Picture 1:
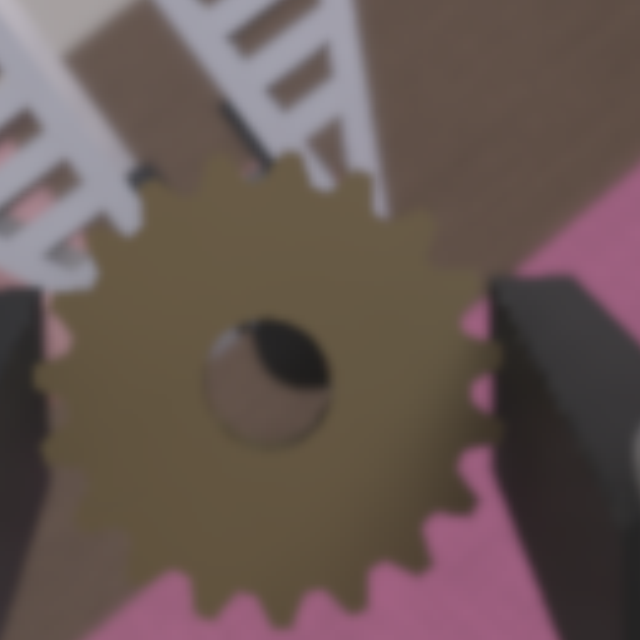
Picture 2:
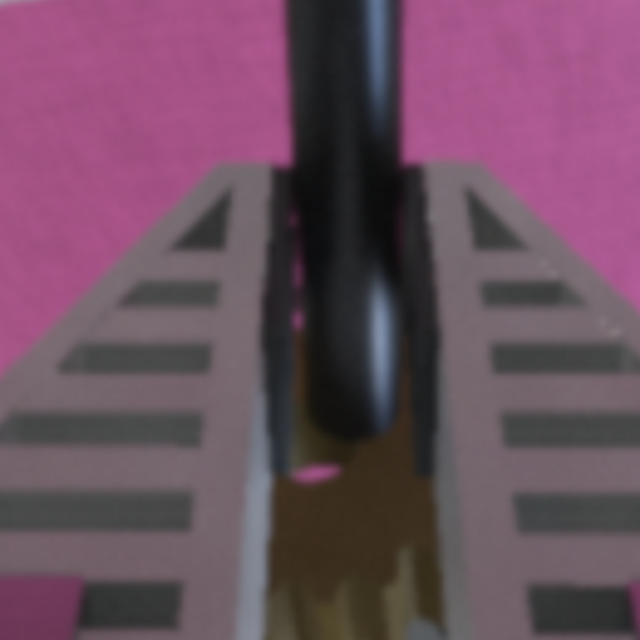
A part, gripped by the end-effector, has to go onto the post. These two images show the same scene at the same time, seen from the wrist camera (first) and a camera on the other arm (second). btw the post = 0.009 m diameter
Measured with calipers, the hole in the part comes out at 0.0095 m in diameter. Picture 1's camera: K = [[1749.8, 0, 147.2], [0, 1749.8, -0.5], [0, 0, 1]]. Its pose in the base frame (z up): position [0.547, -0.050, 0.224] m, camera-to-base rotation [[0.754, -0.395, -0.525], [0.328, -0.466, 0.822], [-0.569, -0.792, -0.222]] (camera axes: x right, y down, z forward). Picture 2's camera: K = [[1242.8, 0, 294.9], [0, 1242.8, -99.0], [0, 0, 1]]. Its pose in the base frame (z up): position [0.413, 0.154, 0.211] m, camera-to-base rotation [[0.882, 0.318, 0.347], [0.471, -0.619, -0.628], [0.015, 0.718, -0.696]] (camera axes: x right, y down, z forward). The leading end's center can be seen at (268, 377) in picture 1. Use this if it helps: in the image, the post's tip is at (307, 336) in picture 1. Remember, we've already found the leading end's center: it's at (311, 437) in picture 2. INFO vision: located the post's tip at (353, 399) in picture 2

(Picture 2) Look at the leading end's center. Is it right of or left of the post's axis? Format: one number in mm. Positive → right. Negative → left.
-4

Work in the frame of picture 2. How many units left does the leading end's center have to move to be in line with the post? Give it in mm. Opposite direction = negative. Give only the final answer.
-4

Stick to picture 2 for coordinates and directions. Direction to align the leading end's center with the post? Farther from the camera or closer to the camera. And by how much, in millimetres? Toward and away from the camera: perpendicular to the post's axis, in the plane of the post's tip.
0 mm

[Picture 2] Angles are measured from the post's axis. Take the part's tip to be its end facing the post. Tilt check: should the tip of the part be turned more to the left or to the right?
right

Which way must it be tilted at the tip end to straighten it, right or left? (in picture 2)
right

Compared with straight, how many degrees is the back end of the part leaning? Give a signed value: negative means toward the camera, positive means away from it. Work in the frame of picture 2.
-6.8°
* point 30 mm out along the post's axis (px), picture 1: (321, 419)
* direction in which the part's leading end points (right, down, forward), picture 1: [0.07, 0.15, 0.99]
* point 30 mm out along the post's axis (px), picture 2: (357, 590)
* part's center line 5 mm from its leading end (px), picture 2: (317, 476)
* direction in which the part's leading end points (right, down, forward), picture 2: [-0.11, -0.91, -0.40]
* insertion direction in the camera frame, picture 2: [-0.04, -0.86, -0.50]
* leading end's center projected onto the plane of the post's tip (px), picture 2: (309, 400)
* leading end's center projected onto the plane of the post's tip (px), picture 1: (267, 364)

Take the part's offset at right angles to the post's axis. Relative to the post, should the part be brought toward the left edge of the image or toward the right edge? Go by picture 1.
It should be brought toward the right edge.

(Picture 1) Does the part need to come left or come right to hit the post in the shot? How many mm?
Right, 3 mm
